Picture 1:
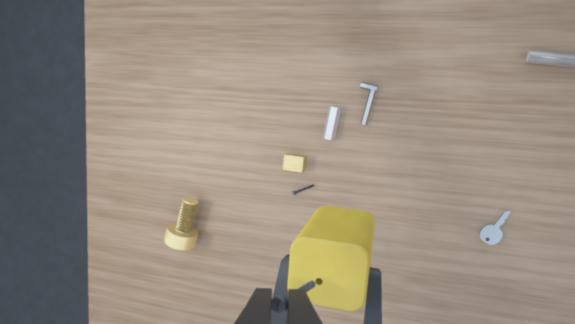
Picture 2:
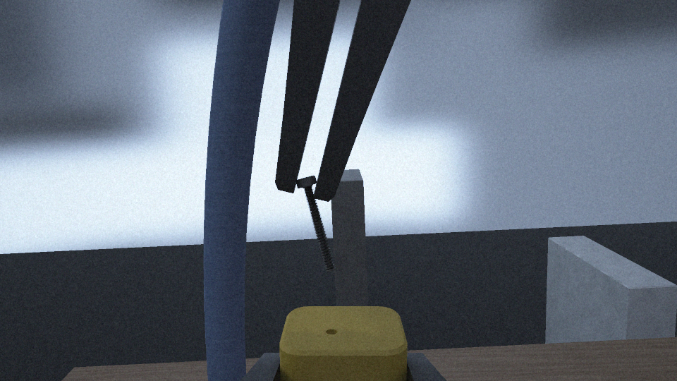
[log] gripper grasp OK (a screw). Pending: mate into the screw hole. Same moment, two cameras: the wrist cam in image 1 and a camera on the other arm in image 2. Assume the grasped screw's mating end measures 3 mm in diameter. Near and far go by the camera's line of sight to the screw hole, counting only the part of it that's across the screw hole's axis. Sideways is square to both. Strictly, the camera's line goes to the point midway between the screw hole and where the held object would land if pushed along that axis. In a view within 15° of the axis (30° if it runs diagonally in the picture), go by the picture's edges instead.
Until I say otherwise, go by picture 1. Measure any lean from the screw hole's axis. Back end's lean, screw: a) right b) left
b
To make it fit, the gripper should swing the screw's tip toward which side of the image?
Left
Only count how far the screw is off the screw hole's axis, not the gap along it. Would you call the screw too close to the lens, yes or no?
Yes
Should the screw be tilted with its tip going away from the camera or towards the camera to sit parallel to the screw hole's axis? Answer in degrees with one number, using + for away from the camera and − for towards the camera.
0
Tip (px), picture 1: (312, 283)
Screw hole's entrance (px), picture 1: (318, 281)
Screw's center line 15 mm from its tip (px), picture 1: (294, 294)
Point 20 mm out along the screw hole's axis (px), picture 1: (310, 302)
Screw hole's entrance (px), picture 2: (331, 331)
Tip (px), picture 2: (330, 269)
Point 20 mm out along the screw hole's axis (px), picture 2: (331, 262)
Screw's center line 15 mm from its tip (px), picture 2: (316, 219)
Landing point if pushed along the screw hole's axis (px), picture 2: (331, 322)
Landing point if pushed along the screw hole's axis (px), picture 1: (319, 268)
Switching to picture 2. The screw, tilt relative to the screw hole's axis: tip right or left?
Right
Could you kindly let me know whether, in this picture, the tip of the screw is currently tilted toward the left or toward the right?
The tip is tilted toward the right.
